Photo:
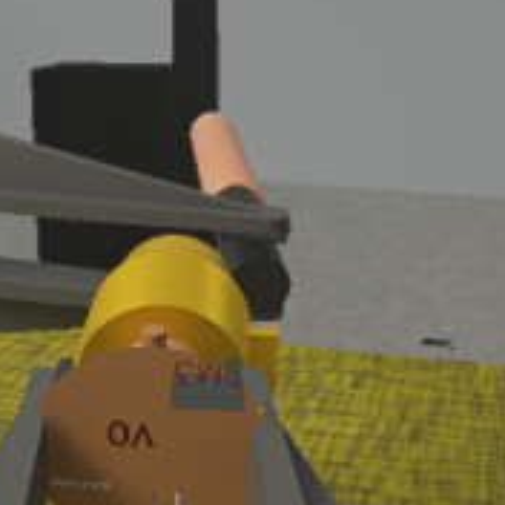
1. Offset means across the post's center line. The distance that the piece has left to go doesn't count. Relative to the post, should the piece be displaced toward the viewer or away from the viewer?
Away from the viewer
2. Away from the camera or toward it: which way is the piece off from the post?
toward
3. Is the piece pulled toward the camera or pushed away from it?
pulled
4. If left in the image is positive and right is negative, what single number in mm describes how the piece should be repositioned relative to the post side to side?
-19 mm
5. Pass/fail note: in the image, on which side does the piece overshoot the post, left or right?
Left
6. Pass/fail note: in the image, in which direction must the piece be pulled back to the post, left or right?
Right
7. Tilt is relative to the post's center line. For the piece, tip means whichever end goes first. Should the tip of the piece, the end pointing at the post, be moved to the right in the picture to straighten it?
No
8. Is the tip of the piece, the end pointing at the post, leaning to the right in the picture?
Yes
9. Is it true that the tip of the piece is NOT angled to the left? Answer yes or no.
yes
